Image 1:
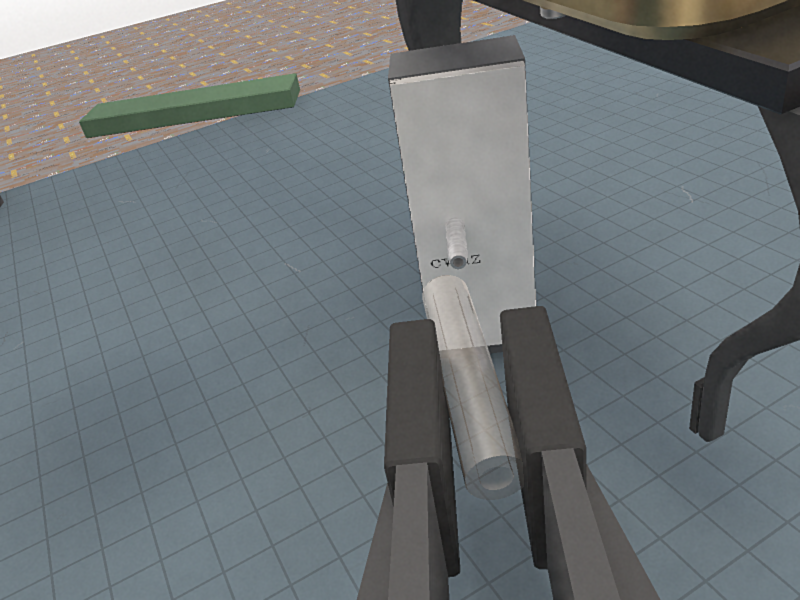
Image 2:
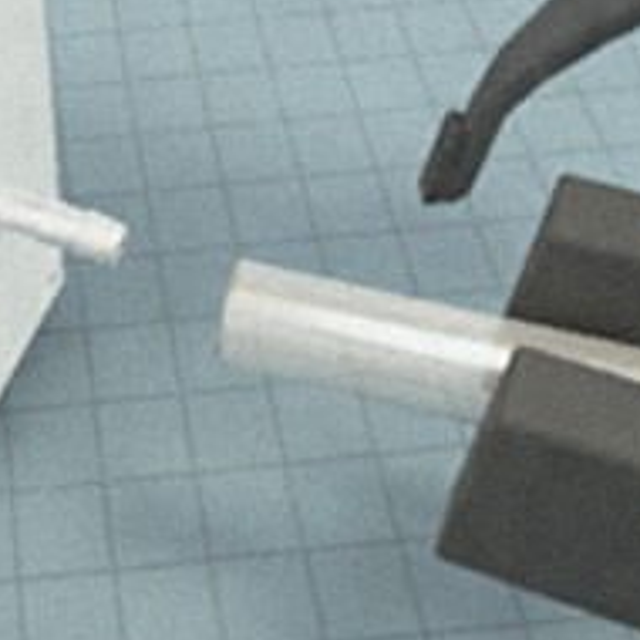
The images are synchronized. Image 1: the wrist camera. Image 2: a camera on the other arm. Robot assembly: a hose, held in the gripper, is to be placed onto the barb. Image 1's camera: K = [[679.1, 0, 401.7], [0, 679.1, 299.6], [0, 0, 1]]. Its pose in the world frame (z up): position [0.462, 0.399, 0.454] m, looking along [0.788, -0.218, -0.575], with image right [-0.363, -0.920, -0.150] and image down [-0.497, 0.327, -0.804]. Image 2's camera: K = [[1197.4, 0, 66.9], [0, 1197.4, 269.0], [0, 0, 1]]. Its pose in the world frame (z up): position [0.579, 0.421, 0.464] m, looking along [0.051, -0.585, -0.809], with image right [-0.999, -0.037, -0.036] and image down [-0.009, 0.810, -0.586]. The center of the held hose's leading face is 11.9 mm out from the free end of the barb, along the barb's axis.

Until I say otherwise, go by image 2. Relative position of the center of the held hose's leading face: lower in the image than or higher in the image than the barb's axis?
Lower
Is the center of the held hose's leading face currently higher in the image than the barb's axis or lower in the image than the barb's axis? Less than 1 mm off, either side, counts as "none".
Lower
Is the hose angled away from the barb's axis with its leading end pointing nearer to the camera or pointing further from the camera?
Nearer
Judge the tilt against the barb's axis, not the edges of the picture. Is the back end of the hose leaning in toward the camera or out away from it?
away
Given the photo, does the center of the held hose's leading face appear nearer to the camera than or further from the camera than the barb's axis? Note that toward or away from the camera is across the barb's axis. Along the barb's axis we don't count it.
Nearer
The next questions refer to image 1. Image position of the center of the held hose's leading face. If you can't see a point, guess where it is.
(445, 293)
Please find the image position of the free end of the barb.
(458, 262)
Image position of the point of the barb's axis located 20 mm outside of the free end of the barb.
(463, 317)
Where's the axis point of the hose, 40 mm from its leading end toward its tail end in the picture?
(484, 435)
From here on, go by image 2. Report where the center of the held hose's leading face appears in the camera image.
(227, 311)
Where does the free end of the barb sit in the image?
(120, 245)
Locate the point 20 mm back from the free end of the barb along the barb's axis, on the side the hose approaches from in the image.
(325, 315)
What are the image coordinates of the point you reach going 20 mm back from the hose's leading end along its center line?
(454, 364)
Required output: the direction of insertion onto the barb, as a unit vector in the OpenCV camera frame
[-0.91, -0.32, 0.27]
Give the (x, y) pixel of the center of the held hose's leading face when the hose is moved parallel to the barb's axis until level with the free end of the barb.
(106, 269)
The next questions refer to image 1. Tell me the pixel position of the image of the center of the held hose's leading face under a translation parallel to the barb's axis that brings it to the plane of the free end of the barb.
(443, 262)
